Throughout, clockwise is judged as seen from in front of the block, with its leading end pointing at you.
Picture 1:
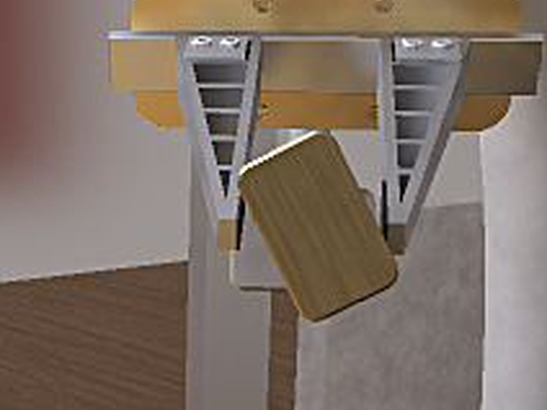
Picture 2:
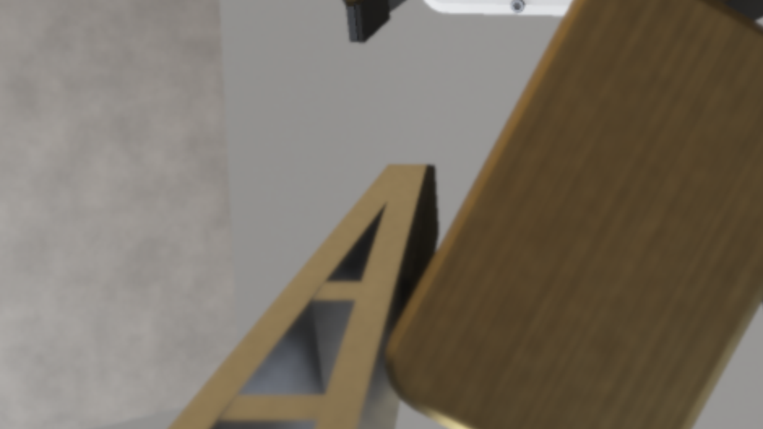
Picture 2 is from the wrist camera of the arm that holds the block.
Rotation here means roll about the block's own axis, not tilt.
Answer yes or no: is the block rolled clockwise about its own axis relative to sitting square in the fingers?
No

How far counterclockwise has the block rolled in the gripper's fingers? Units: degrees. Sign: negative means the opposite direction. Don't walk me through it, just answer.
+28.5
